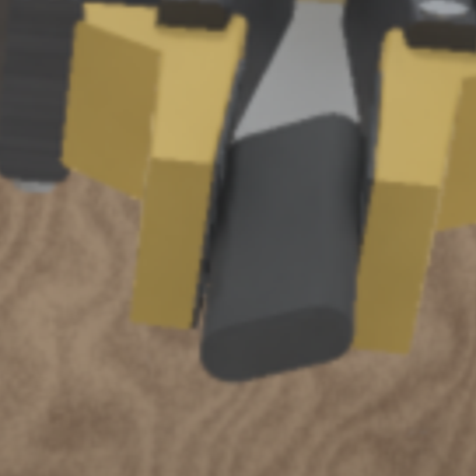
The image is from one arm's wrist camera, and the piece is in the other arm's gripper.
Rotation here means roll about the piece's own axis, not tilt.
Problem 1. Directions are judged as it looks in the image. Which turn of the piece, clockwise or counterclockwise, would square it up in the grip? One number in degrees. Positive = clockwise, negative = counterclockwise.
+23
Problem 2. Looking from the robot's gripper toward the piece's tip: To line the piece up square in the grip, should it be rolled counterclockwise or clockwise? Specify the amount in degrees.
counterclockwise, 23°
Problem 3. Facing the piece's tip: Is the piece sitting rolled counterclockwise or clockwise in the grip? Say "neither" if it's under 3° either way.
counterclockwise
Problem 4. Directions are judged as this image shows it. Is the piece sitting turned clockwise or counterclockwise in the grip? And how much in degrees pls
counterclockwise, 23°
